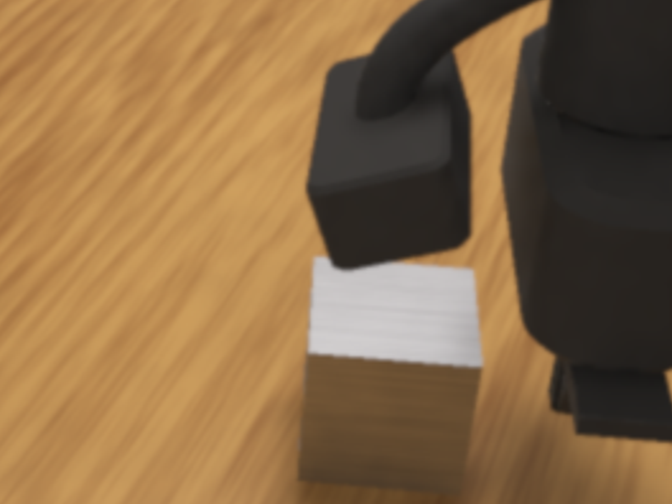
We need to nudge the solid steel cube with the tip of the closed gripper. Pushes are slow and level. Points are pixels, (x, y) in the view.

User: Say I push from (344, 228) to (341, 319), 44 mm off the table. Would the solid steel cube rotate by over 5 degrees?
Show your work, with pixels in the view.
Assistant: In the view, it goes mostly down.
The center of mass is at (385, 374). Projected to the push's height, it's at (392, 321).
The push's line passes left of the center of mass.
Pushing down, left of the center of mass, turns it counterclockwise.
Answer: Yes
